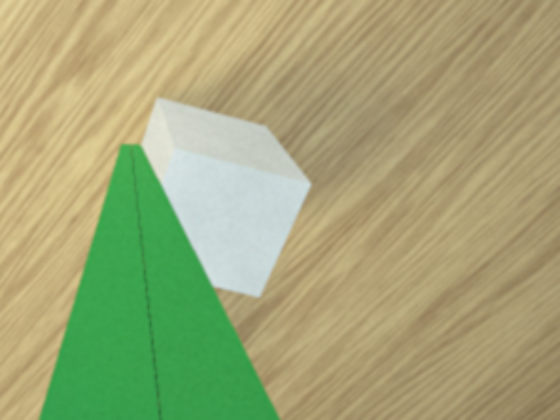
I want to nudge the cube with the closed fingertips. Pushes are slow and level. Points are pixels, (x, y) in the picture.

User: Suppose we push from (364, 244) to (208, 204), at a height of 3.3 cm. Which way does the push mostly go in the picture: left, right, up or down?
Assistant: left

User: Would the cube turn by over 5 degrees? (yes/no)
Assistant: no
